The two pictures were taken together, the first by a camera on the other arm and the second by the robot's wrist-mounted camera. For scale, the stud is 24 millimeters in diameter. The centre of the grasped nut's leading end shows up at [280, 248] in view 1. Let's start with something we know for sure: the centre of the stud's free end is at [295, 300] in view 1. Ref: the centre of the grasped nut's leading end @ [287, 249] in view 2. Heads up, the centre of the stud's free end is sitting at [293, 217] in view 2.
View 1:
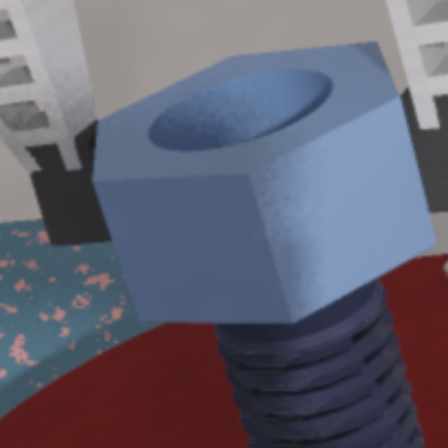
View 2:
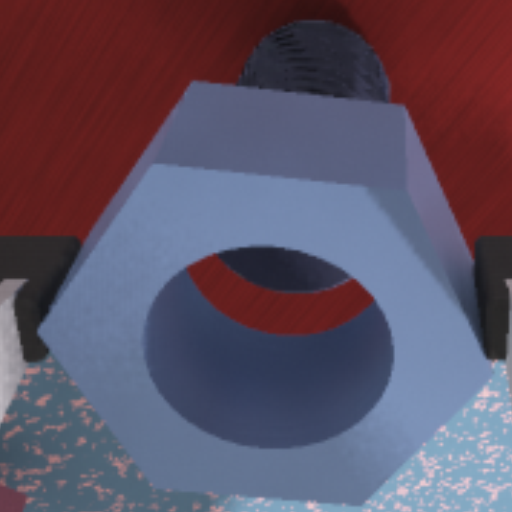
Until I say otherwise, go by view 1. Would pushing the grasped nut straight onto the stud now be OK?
Yes. It's lined up and straight, so guide it straight on.
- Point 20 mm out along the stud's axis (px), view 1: [256, 166]
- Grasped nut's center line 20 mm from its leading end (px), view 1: [240, 111]
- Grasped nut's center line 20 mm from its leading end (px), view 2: [269, 351]
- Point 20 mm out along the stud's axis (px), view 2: [277, 308]
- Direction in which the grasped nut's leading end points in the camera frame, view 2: [-0.01, -0.52, 0.85]
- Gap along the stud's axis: 8 mm
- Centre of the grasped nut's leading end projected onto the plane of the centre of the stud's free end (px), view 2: [293, 216]
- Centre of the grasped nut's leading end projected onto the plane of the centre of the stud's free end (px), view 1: [295, 299]
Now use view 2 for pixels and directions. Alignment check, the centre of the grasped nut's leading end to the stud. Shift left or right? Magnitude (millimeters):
0 mm
